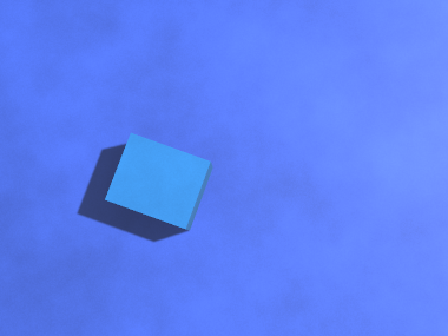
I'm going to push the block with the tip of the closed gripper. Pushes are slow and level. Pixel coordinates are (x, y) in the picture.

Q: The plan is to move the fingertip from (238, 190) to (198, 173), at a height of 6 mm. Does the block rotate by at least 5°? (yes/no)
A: yes
